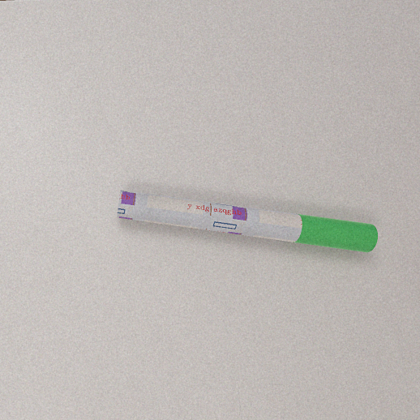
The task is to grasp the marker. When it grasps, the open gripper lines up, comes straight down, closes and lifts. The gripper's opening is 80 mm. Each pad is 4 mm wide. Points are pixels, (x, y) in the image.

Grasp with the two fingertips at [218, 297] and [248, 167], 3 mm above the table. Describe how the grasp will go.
It's held firmly, and lifts cleanly.
